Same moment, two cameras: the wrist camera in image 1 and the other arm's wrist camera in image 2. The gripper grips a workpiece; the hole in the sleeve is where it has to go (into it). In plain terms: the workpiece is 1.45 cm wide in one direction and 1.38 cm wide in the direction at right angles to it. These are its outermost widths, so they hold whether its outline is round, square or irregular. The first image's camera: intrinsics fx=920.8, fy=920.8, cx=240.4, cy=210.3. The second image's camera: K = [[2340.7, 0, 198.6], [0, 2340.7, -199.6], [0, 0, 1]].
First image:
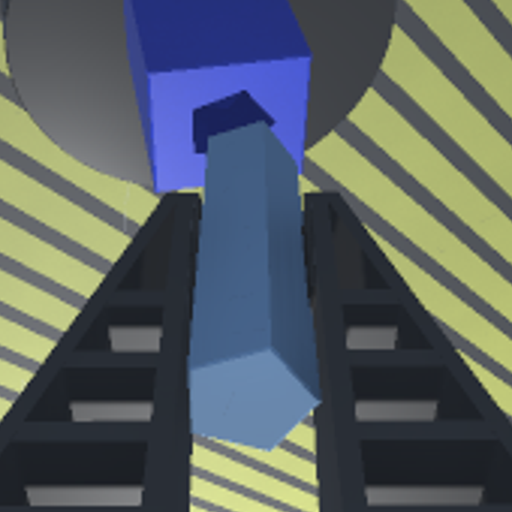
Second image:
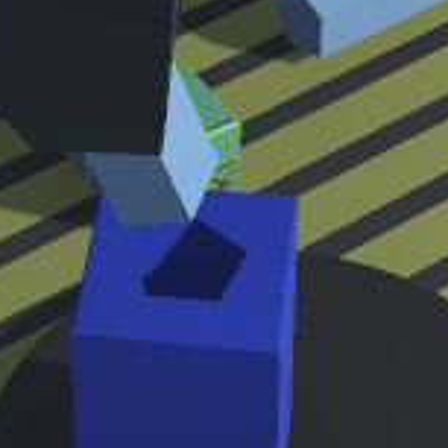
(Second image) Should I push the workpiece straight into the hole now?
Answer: No. Swing the workpiece's tail end 15.5 degrees right and 10.1 degrees away from the camera, pivoting on its tip. Shift the workpiece 3 mm right and 1 mm towards the camera. Then slide it straight in.
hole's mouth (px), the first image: [230, 127]
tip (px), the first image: [248, 162]
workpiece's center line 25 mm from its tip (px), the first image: [248, 246]
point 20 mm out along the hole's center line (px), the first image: [255, 207]
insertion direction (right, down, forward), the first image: [-0.20, -0.68, 0.71]
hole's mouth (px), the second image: [188, 260]
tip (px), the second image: [162, 182]
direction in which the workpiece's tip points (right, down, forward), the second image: [0.26, 0.67, 0.69]
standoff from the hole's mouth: 13 mm
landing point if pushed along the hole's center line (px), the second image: [163, 256]
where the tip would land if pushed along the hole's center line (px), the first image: [232, 111]
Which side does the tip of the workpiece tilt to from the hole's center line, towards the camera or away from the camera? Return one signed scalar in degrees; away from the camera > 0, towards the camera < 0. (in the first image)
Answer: 16.7
